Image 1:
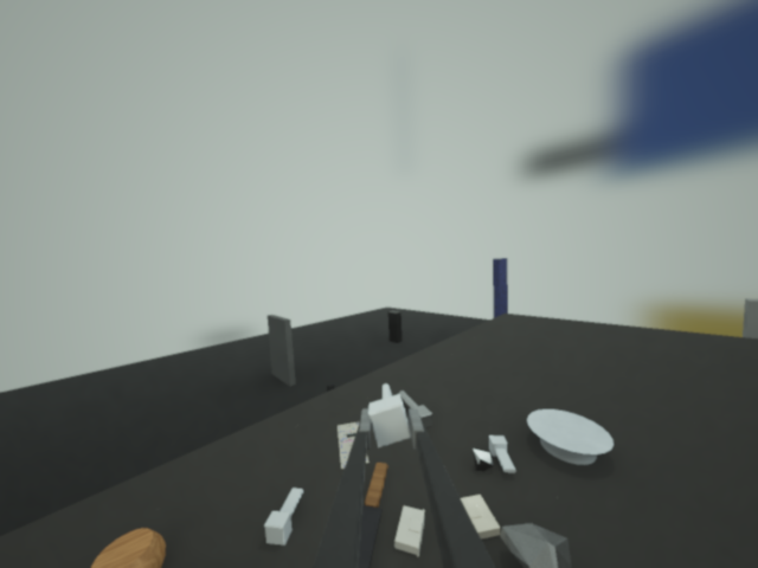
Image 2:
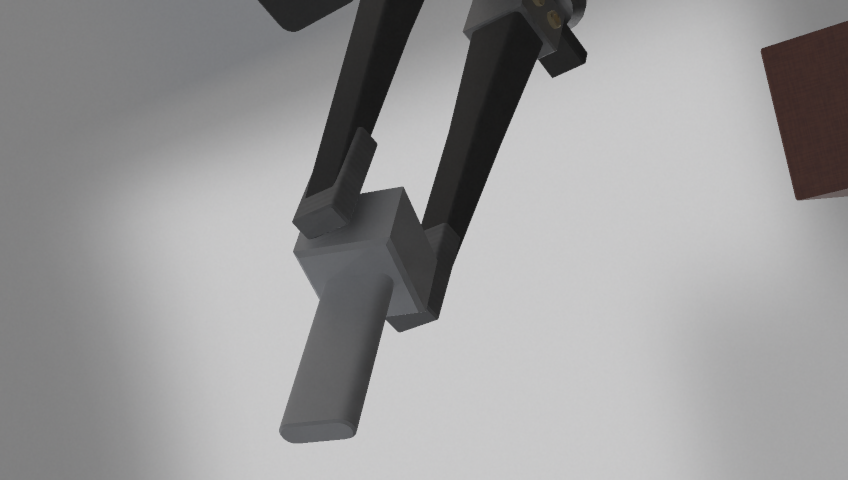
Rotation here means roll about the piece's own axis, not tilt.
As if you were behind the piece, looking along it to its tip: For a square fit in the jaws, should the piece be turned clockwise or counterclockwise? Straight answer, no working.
Clockwise
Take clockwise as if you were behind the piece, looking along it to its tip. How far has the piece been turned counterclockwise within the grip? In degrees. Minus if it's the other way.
17
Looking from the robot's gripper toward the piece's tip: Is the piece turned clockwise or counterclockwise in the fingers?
Counterclockwise
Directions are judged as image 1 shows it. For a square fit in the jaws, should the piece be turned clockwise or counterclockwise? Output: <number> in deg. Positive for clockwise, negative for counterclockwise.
17
